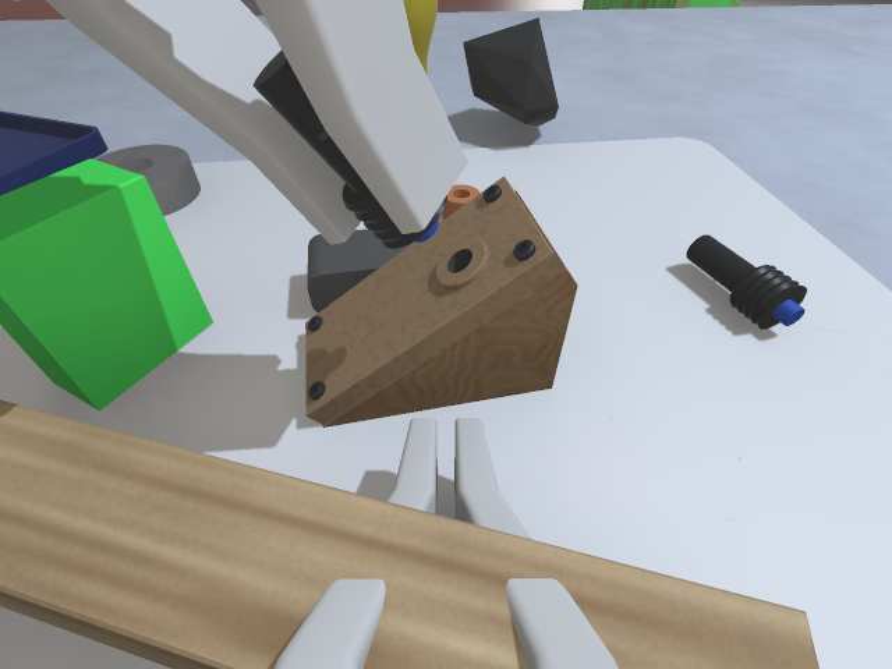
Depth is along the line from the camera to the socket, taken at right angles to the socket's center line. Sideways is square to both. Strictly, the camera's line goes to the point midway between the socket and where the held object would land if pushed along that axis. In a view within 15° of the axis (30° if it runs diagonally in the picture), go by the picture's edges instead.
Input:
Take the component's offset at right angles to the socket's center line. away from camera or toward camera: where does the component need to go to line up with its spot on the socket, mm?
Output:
away from camera, 6.1 mm
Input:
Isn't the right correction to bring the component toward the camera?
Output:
No
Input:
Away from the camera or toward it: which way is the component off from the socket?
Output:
toward
